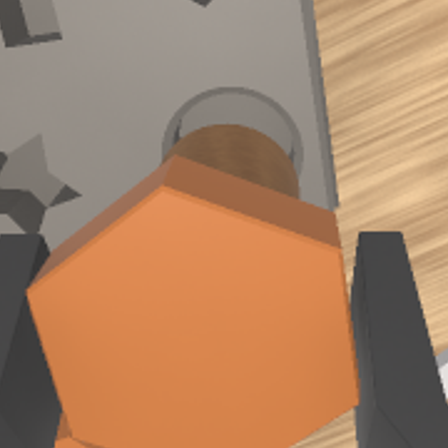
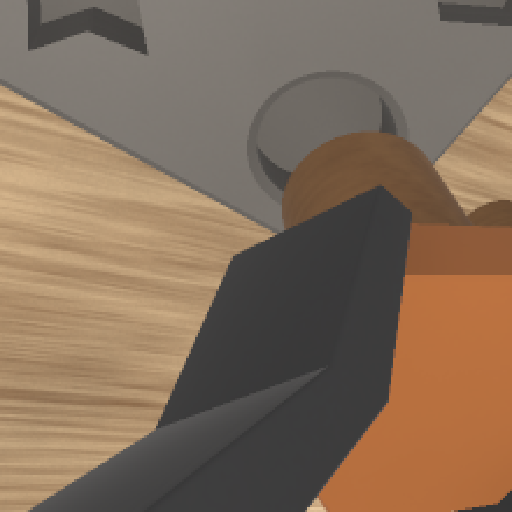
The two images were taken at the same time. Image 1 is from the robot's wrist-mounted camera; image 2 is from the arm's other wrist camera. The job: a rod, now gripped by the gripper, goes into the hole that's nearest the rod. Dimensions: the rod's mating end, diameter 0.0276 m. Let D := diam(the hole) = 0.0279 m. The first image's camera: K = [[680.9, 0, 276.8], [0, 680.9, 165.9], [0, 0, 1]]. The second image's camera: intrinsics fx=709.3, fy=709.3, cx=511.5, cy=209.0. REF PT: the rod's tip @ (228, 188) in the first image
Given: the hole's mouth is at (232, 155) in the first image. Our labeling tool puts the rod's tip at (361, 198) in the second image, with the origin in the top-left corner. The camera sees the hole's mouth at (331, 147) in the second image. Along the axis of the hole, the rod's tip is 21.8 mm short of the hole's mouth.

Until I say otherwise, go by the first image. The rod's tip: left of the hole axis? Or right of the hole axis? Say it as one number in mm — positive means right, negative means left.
0
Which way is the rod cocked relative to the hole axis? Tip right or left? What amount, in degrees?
0 degrees
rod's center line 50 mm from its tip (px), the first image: (200, 340)
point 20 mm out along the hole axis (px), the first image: (226, 189)
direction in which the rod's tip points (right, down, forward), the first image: [0.00, -0.35, 0.94]
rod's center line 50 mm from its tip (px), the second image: (451, 395)
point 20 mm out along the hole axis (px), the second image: (352, 195)
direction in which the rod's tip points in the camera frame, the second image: [-0.39, -0.49, 0.78]
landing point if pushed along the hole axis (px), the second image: (337, 146)
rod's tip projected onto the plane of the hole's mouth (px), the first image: (235, 151)
